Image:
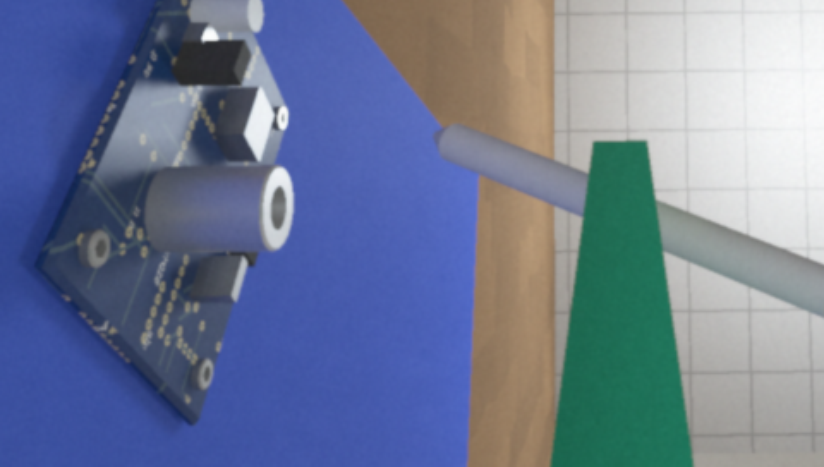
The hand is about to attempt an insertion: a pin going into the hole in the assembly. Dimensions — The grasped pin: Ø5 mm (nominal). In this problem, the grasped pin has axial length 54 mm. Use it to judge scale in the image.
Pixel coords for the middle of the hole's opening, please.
[278, 207]

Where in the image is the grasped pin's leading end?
[435, 135]

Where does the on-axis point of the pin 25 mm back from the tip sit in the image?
[594, 198]

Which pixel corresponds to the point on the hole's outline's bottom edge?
[277, 230]

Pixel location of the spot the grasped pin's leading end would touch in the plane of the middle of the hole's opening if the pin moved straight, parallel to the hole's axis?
[251, 137]

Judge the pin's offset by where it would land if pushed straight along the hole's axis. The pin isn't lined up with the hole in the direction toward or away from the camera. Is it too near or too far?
Too near

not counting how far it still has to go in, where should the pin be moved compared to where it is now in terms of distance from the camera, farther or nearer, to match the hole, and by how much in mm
farther, 10.4 mm

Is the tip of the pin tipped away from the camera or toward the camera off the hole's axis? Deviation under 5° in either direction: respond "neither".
away

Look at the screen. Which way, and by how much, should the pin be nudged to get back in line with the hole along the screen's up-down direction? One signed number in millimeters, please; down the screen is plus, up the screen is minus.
+9.3 mm

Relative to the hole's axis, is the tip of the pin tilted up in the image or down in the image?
up

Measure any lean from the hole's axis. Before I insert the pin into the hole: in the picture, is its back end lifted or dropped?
Dropped
